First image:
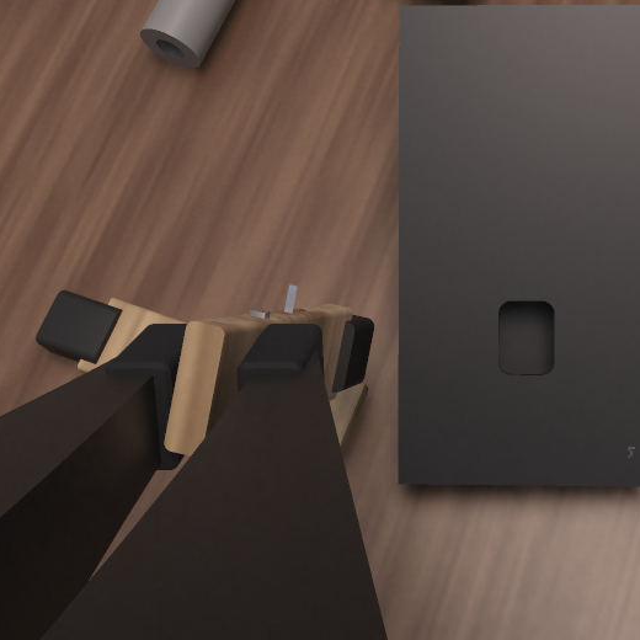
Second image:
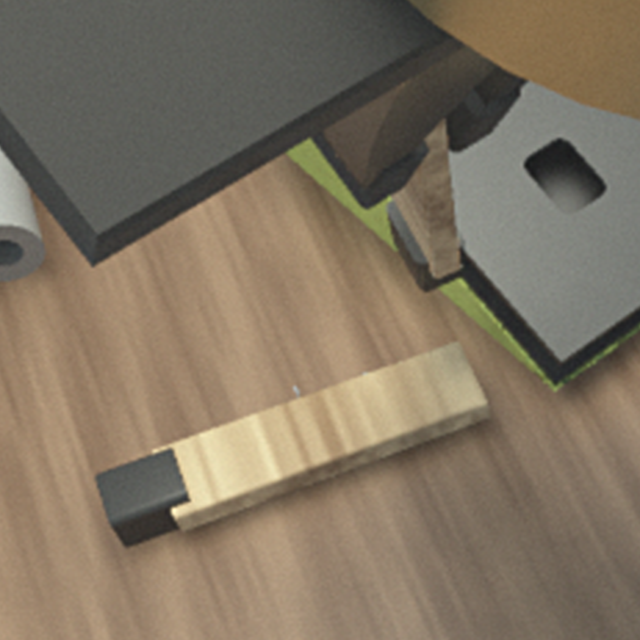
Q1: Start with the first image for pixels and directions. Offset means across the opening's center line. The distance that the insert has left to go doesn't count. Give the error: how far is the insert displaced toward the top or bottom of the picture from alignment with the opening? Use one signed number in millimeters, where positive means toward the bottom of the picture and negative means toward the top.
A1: +1.1 mm
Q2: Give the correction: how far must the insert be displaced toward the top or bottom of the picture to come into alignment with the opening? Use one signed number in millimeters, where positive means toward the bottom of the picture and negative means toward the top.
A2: -1.1 mm
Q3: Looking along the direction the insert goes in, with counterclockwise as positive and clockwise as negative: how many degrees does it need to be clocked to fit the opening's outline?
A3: 11°
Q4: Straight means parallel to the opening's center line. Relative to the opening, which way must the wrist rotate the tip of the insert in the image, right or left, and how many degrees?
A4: Left, 6 degrees
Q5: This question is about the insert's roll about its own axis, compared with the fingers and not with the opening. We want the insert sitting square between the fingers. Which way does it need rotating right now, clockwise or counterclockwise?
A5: It needs rotating counterclockwise, by 12°.
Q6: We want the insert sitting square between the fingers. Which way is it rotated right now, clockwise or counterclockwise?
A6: Right now it's rotated clockwise, by 12°.
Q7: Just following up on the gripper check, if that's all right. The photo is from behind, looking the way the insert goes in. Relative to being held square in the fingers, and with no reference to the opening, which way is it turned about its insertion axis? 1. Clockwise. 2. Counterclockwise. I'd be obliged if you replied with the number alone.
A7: 1
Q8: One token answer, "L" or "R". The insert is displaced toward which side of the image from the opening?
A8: L
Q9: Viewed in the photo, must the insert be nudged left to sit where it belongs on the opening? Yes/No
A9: No
